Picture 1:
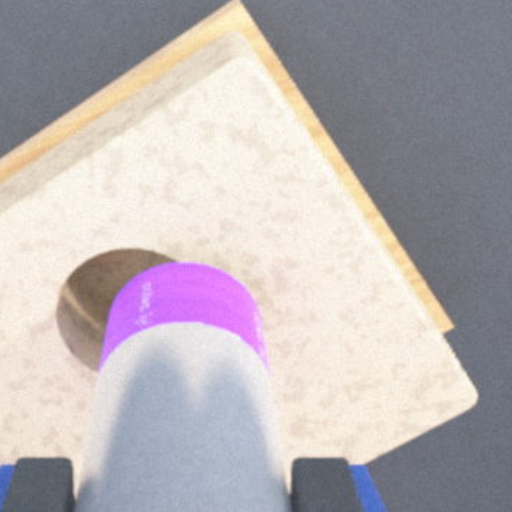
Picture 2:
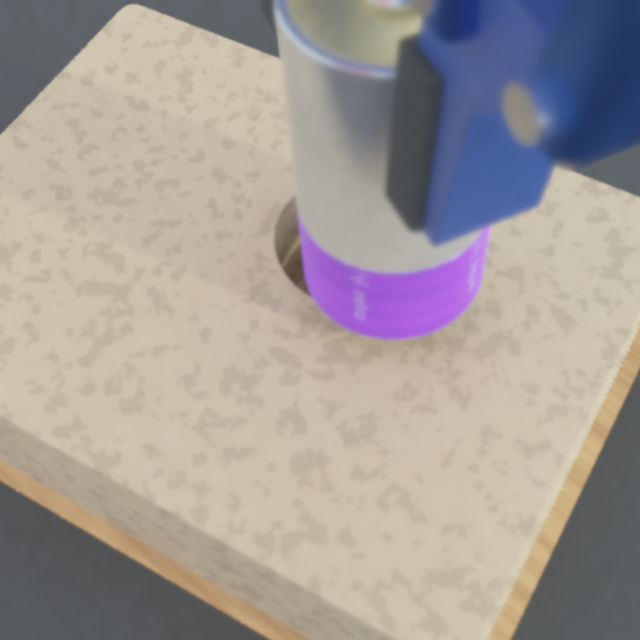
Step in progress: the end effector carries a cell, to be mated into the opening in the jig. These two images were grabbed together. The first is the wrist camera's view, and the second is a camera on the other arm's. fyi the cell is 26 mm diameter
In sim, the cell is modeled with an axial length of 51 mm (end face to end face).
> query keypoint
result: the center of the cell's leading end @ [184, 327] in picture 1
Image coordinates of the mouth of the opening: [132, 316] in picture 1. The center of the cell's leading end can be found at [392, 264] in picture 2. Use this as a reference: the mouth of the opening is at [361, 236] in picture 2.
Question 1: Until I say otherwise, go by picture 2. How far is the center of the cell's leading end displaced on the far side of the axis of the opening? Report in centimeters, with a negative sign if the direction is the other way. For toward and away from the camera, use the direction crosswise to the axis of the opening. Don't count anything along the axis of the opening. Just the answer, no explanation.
-0.79
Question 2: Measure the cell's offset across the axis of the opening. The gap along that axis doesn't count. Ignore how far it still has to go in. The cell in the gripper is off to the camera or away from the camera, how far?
To the camera, 7.9 mm.
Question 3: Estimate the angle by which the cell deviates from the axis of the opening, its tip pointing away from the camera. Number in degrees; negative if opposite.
1
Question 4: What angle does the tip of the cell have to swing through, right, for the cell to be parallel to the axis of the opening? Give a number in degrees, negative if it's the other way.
-2
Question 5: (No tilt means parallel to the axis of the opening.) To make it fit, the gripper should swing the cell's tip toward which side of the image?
Left
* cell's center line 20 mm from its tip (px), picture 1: [183, 414]
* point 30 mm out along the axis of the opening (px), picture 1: [115, 444]
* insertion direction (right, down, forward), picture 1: [0.00, -0.30, 0.95]
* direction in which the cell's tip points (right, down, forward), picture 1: [0.01, -0.33, 0.94]
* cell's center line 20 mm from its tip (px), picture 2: [394, 174]
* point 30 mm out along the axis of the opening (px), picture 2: [365, 93]
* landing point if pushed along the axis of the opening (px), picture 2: [391, 280]
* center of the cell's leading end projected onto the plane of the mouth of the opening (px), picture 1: [184, 314]
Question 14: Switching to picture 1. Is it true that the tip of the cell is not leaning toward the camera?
No
